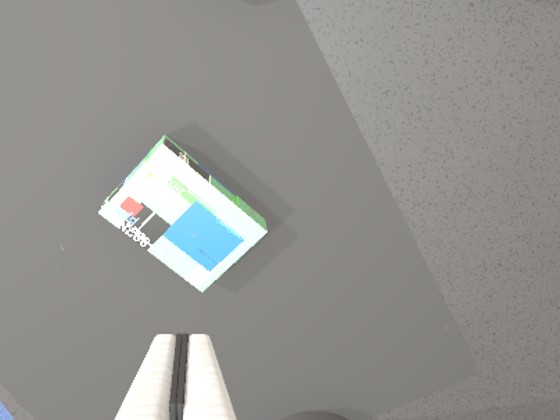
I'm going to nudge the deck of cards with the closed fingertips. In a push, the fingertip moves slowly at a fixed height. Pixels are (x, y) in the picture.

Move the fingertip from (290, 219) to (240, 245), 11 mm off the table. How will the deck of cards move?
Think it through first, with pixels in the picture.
In the picture, it goes mostly left.
The center of mass is at (184, 216).
The push's line passes below the center of mass.
Pushing left, below the center of mass, turns it clockwise.
Answer: It slides, and turns clockwise by about 20° (seen from above).
